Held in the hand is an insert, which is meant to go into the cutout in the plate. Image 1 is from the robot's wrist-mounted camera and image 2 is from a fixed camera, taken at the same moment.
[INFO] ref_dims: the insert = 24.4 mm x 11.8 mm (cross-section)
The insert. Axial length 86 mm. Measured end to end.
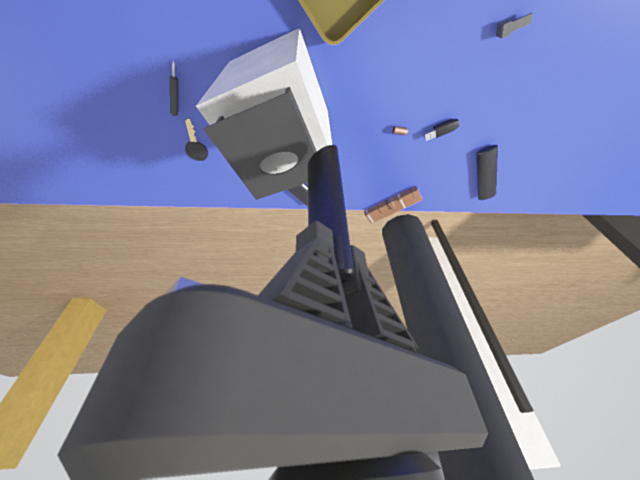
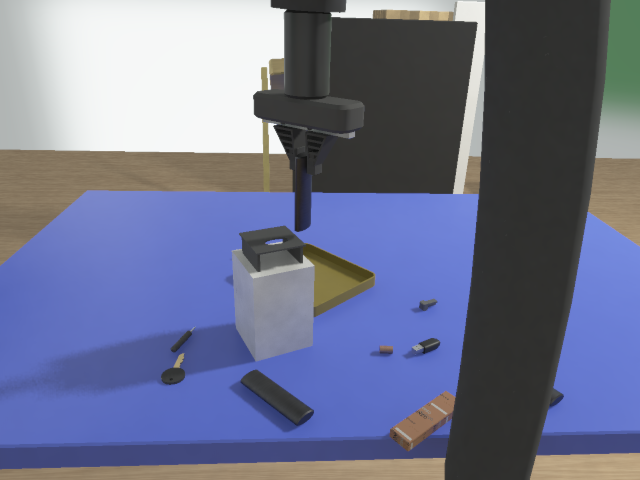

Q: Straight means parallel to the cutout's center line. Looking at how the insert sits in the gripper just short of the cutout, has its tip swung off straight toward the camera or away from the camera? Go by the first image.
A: Its tip has swung 6° toward the camera.
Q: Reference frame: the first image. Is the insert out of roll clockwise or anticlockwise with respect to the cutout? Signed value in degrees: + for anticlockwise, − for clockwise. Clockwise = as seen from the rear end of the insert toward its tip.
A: 25
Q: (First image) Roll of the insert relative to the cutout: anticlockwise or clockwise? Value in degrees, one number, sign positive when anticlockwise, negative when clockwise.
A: 25
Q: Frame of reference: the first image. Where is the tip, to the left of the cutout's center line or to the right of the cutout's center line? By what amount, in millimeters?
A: Right, 28 mm
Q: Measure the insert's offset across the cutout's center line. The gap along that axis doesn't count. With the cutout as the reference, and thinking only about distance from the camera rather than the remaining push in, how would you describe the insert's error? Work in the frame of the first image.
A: Closer to the camera than the target
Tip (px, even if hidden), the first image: [322, 157]
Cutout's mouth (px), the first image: [278, 163]
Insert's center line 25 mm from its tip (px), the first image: [323, 184]
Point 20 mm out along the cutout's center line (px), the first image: [276, 181]
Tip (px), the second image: [302, 228]
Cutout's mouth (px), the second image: [276, 240]
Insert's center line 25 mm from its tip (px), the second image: [303, 207]
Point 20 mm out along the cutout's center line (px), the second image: [276, 223]
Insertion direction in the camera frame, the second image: [-0.03, 0.91, 0.42]
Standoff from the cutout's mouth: 10 mm
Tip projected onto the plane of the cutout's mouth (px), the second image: [302, 236]
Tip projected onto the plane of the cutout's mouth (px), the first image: [321, 148]
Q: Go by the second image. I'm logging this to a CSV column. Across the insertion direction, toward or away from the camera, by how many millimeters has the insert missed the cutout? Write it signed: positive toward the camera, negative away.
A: -12
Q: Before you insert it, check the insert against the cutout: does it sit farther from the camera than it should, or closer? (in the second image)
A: Farther
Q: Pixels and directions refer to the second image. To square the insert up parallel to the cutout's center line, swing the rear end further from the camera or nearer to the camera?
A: Further
